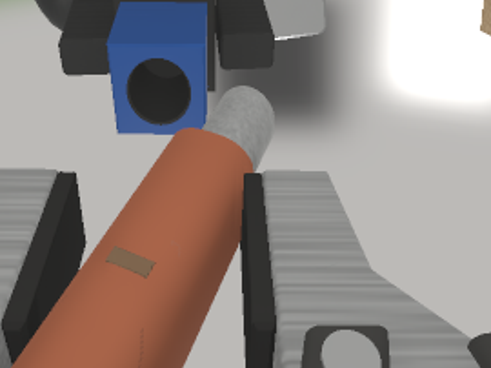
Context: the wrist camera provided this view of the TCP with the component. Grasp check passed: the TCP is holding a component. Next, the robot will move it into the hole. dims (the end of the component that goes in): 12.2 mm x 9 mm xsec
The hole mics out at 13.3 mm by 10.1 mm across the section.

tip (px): [247, 116]
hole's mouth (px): [158, 92]
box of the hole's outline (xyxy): [128, 60, 188, 123]
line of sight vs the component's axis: 46°
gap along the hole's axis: 9.3 mm
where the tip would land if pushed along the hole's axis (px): [245, 79]
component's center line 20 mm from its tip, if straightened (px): [255, 225]

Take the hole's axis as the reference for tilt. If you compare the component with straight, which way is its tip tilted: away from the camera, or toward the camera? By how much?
Toward the camera, 4 degrees

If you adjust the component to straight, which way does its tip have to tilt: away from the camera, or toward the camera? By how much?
Away from the camera, 4 degrees

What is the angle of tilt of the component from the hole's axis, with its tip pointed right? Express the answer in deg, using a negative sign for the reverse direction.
23

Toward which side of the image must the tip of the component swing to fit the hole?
Left

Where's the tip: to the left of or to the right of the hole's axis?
right

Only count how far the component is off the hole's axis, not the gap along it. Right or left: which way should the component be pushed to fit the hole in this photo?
It should be pushed to the left.

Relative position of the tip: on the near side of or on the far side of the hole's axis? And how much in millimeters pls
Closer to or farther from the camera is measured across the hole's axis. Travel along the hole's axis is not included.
3.5 mm to the near side
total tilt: 23°
